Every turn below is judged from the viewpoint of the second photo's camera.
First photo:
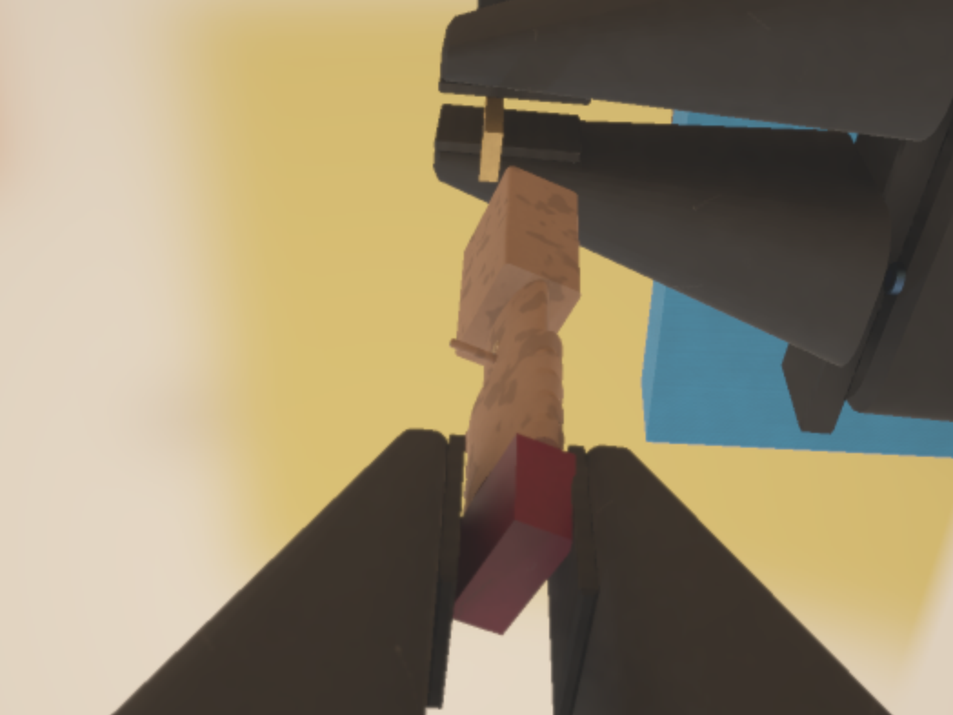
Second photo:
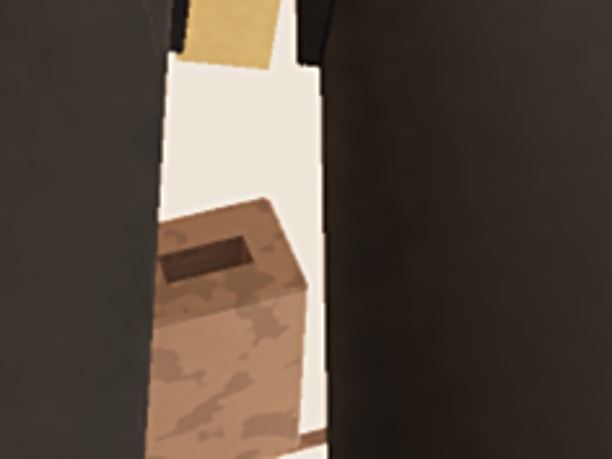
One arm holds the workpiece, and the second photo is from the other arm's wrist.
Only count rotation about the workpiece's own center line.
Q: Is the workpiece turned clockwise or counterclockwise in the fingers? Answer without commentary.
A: counterclockwise
